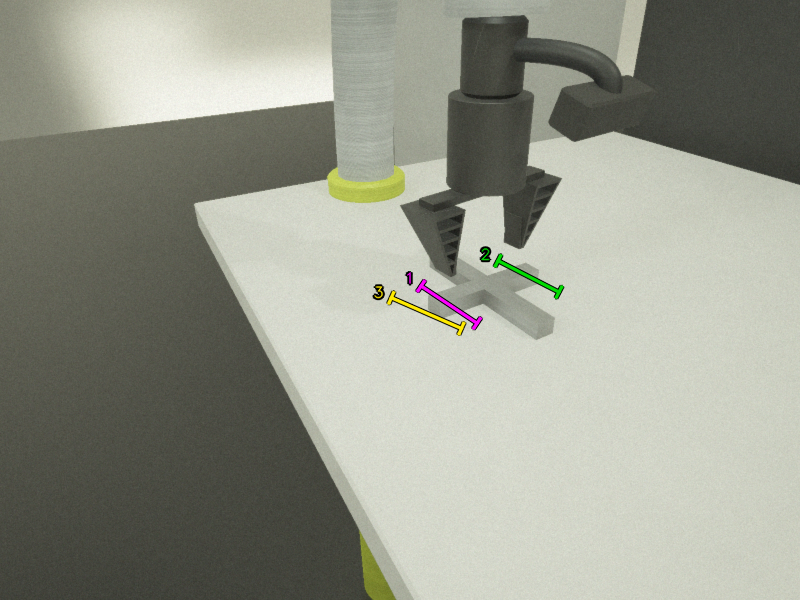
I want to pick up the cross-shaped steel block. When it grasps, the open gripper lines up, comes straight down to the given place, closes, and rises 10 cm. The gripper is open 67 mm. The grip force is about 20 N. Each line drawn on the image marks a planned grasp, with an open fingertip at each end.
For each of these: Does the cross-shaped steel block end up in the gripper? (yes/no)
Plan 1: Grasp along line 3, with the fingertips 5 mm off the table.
no
